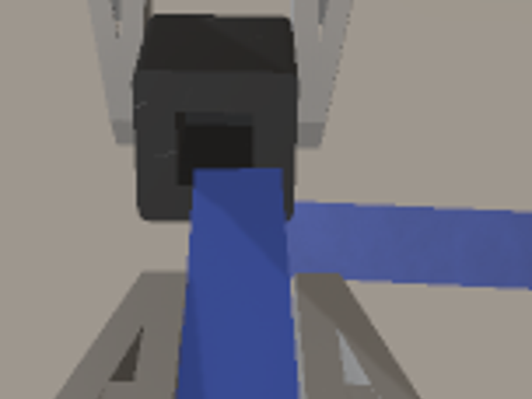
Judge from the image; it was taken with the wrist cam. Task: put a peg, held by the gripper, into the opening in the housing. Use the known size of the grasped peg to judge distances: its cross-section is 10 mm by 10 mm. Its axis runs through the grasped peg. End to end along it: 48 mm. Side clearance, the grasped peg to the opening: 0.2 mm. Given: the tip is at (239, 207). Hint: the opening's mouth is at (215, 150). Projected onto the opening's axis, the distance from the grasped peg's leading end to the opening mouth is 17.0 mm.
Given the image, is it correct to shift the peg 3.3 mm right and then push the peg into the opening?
No. That move goes the wrong way. Turn the peg 3° clockwise, as seen from its back end. Shift the peg 3.3 mm left. Then slide it straight in.
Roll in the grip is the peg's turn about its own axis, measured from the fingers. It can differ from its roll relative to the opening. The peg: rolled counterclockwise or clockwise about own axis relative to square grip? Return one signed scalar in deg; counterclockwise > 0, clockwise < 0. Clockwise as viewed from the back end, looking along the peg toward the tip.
3
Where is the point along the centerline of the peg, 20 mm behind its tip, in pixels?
(239, 292)
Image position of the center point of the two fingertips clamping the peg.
(240, 312)
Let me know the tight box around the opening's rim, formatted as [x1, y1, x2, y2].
[175, 112, 255, 186]
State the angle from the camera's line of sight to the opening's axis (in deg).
23°
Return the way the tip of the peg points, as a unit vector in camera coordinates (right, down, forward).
[-0.02, -0.54, 0.84]
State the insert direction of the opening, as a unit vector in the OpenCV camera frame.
[-0.01, -0.54, 0.84]
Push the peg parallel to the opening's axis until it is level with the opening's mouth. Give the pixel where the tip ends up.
(240, 151)
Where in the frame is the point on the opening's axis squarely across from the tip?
(211, 206)
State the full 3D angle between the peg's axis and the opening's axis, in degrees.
1°
